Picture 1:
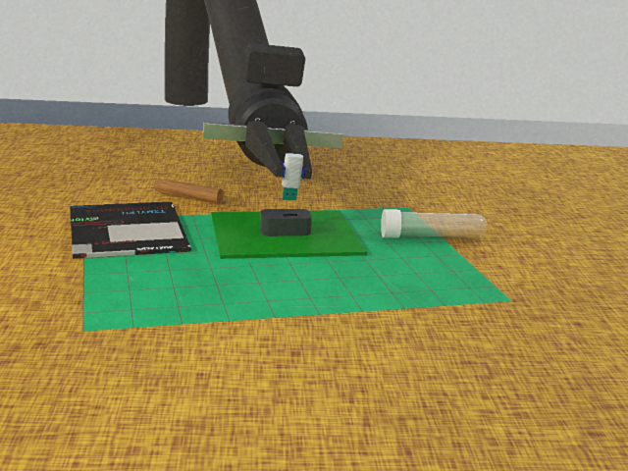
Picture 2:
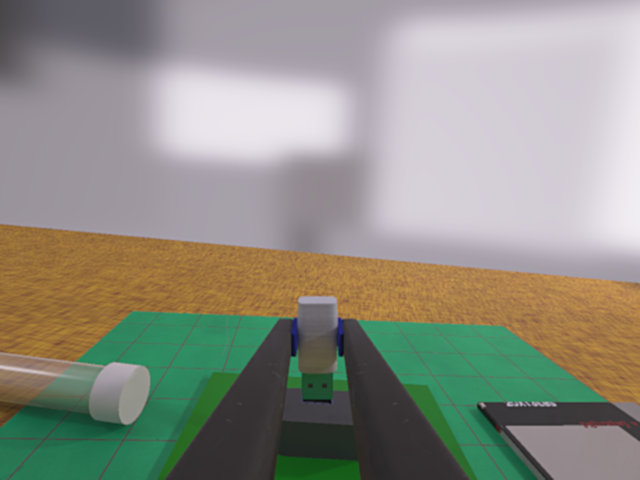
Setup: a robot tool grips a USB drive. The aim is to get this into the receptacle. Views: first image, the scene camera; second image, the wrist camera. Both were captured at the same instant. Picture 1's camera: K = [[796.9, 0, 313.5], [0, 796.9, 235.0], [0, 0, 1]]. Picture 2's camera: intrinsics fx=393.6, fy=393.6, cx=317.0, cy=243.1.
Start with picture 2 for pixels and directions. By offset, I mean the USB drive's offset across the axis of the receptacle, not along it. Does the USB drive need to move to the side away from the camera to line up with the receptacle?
Yes
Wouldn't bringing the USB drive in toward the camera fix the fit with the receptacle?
No
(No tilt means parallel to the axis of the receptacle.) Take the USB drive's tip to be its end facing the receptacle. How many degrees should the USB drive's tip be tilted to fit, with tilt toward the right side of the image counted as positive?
-4°
